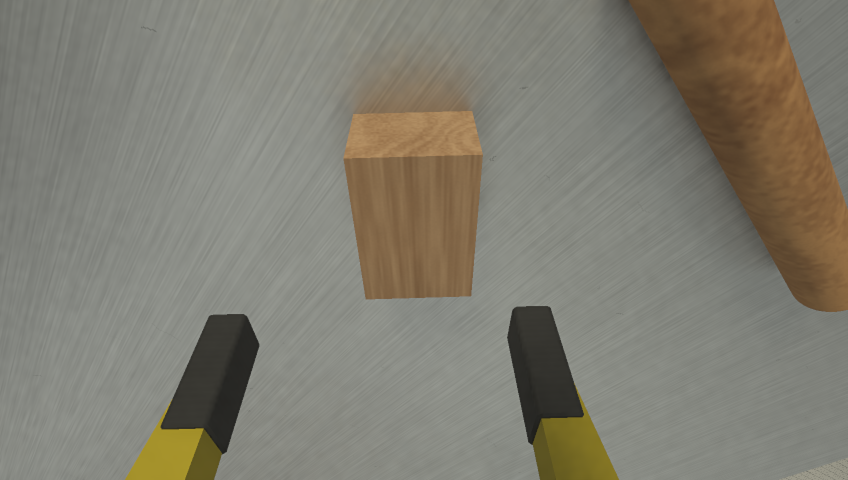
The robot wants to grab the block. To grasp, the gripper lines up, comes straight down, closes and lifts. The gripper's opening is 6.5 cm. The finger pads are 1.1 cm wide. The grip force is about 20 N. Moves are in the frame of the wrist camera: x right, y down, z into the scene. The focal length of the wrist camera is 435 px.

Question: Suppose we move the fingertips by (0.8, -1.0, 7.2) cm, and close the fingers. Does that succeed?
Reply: Yes.
